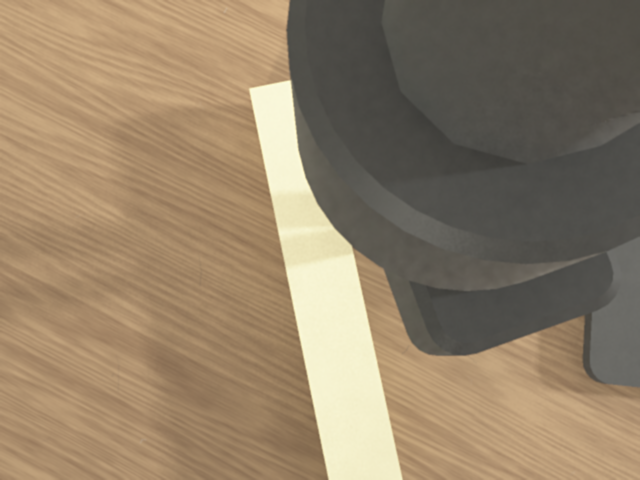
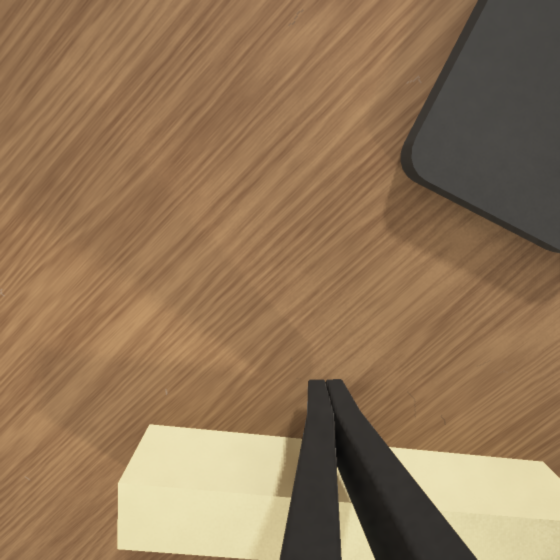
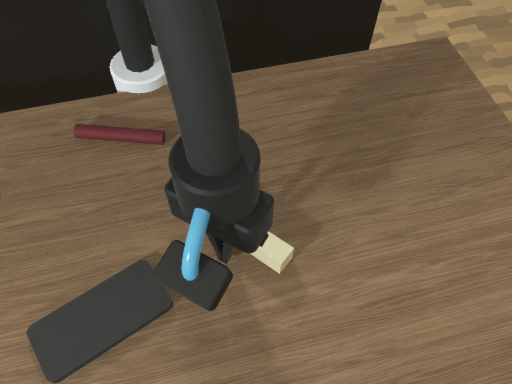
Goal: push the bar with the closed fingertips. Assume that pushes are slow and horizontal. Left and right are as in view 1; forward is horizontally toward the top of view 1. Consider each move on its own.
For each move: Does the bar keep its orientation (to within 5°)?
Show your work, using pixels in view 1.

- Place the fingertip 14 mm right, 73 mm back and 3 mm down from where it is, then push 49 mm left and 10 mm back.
Center of mass: (323, 280)
Path: (438, 414) to (310, 442)
Looking along the push, its line passes 59 mm left of the center of mass.
Pushing on the left turns it clockwise.
Answer: No.

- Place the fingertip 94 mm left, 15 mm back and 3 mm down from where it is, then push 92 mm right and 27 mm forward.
Center of mass: (323, 280)
Path: (162, 263) to (394, 197)
Looking along the push, its line passes 25 mm left of the center of mass.
Pushing on the left turns it clockwise.
Answer: No.

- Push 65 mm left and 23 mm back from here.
Center of mass: (323, 280)
Path: (400, 225) to (235, 283)
Looking along the push, its line passes 11 mm right of the center of mass.
Pushing on the right turns it counterclockwise.
Answer: No.

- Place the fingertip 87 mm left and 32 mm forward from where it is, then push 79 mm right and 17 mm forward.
Center of mass: (323, 280)
Path: (182, 146) to (380, 106)
Looking along the push, its line passes 65 mm left of the center of mass.
Pushing on the left turns it clockwise.
Answer: No.

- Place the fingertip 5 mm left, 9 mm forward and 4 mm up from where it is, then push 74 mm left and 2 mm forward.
Center of mass: (323, 280)
Path: (389, 201) to (200, 195)
Looking along the push, its line passes 32 mm right of the center of mass.
Pushing on the right turns it counterclockwise.
Answer: No.

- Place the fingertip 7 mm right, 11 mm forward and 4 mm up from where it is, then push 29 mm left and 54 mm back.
Center of mass: (323, 280)
Path: (419, 196) to (346, 336)
Looking along the push, its line passes 18 mm left of the center of mass.
Pushing on the left turns it clockwise.
Answer: No.
